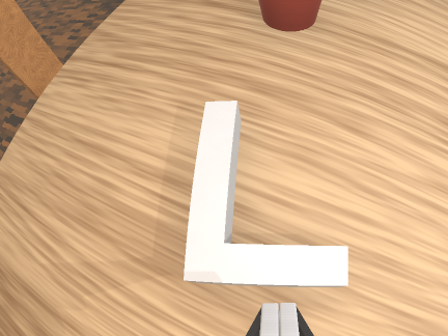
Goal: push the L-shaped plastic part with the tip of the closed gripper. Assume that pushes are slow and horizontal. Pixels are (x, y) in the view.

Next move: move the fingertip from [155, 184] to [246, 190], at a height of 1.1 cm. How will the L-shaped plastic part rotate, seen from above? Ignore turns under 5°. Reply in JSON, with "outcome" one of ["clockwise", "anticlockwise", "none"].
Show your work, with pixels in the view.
In the view, it goes mostly right.
The center of mass is at [238, 215].
The push's line passes above the center of mass.
Pushing right, above the center of mass, turns it clockwise.
Answer: {"outcome": "clockwise"}
